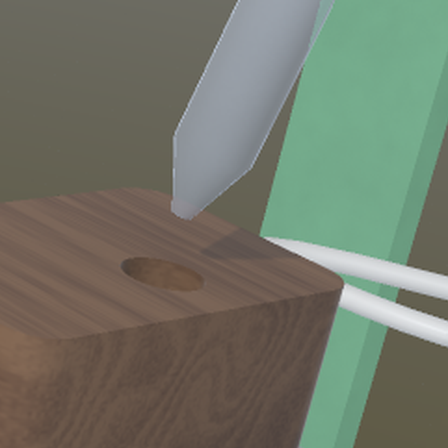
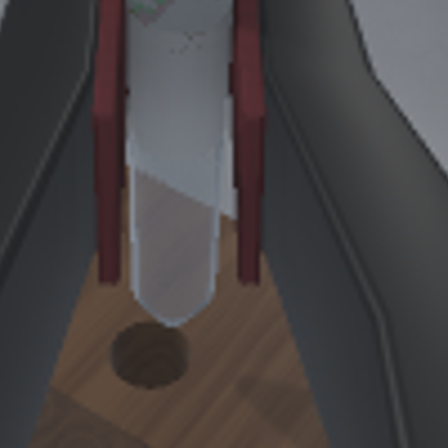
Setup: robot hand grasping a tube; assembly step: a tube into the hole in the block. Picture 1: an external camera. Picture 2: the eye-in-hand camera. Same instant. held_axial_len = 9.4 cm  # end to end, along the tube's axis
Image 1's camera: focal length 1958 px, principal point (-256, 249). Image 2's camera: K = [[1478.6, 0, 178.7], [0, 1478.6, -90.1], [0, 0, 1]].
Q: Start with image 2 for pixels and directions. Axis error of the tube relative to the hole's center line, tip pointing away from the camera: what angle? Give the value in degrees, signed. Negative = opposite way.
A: +11
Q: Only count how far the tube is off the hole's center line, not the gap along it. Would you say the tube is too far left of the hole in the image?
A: No
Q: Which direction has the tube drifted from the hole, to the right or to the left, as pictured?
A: It has drifted to the right.
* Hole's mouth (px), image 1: (162, 274)
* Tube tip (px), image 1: (181, 214)
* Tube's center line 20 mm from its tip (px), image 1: (243, 87)
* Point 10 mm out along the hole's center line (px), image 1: (179, 207)
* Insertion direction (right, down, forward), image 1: [-0.15, 0.92, 0.36]
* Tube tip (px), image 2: (172, 318)
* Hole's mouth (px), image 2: (150, 354)
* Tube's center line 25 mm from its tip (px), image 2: (174, 221)
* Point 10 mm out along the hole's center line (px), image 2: (149, 307)
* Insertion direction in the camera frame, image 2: [0.00, 0.83, 0.56]
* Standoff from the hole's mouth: 8.1 mm
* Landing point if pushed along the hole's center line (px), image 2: (172, 356)
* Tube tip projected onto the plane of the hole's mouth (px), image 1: (168, 267)
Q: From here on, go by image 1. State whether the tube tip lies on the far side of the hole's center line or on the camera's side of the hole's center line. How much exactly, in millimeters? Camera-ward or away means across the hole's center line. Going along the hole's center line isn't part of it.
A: 3.2 mm to the far side
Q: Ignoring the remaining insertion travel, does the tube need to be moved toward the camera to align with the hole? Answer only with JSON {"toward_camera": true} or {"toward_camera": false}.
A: {"toward_camera": true}
